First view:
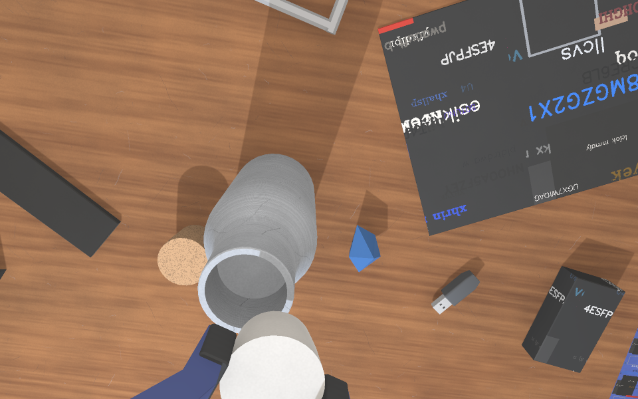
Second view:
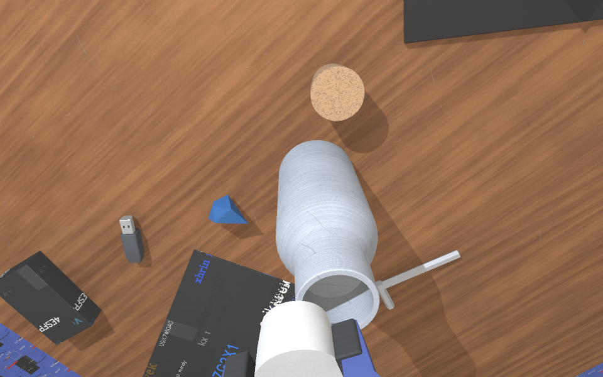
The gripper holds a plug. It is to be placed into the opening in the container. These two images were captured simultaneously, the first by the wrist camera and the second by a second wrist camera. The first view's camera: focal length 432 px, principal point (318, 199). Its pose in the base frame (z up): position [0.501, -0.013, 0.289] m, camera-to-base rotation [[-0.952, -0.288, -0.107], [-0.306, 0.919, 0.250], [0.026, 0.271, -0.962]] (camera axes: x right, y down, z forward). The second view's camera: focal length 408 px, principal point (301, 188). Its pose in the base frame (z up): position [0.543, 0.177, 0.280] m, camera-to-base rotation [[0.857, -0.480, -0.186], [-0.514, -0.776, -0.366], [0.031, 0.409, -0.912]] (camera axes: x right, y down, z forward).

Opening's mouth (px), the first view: (246, 292)
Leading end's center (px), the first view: (274, 346)
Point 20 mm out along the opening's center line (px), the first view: (237, 321)
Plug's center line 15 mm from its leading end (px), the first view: (273, 369)
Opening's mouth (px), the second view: (337, 304)
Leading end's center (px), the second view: (295, 324)
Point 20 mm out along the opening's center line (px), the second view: (343, 340)
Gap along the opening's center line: 12.9 mm
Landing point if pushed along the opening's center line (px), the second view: (295, 303)
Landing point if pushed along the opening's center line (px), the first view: (276, 326)
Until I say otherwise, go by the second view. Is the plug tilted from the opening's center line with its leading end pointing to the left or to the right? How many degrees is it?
2 deg left
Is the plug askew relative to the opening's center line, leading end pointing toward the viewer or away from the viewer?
Toward
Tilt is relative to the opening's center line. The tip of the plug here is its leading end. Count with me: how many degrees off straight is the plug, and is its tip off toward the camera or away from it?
7 degrees, toward the camera.
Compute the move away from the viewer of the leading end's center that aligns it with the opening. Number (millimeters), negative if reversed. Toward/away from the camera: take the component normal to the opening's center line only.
3.0
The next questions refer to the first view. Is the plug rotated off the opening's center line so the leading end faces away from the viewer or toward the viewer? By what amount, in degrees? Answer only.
7 deg away
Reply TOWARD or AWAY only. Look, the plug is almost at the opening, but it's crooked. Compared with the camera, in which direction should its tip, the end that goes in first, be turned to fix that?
TOWARD
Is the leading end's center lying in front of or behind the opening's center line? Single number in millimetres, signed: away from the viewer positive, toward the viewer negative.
11.9
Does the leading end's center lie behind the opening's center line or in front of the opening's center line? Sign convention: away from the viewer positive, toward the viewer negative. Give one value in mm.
11.9
